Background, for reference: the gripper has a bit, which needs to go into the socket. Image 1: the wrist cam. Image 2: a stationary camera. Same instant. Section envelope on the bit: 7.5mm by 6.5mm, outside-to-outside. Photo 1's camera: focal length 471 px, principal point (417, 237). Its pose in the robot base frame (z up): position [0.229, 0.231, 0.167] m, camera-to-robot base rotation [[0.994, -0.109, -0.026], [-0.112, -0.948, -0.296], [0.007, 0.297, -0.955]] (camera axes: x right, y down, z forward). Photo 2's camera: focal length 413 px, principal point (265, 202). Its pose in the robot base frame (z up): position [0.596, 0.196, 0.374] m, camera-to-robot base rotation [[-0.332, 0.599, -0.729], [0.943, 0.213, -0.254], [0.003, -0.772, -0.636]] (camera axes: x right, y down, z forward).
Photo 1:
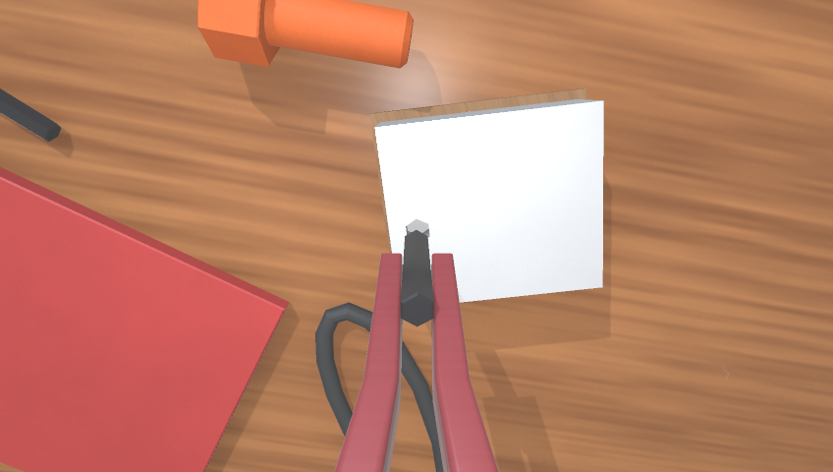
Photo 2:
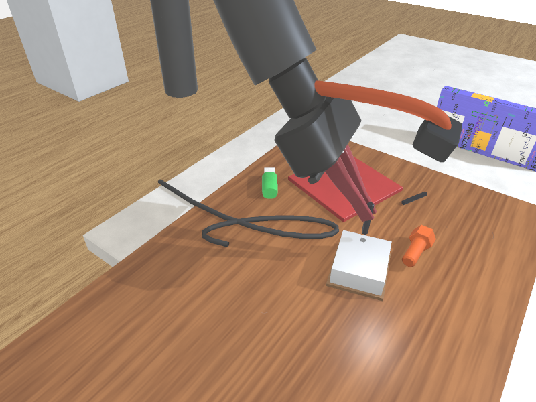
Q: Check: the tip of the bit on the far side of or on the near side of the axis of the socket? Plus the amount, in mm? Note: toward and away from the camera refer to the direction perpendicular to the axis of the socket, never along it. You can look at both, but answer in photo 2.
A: 0 mm

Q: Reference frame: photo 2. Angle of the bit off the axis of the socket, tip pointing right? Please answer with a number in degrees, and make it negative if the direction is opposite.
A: 0

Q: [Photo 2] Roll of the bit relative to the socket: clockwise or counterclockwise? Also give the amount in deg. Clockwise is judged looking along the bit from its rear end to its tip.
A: 7 deg clockwise

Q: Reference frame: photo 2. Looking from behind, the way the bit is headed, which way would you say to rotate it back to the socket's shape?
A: Counterclockwise.

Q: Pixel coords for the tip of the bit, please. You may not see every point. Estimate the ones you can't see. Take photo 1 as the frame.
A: (416, 241)

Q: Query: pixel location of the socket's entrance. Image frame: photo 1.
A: (417, 231)

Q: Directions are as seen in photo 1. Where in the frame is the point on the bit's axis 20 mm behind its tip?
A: (416, 266)

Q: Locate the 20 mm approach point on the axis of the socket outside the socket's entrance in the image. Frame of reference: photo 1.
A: (418, 252)

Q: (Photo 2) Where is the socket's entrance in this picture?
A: (362, 239)

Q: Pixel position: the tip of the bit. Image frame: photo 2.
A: (364, 232)

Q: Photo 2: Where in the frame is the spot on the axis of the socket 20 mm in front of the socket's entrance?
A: (365, 227)

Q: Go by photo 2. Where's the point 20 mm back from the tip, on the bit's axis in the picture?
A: (367, 220)

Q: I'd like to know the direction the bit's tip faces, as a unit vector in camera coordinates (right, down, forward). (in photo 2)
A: [0.00, 0.77, 0.64]

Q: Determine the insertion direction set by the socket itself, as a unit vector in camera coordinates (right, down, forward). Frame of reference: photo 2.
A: [0.00, 0.77, 0.64]

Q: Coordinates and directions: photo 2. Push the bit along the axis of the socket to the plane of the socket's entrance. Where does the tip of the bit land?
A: (363, 239)

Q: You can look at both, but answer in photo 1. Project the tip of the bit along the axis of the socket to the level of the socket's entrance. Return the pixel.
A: (416, 230)
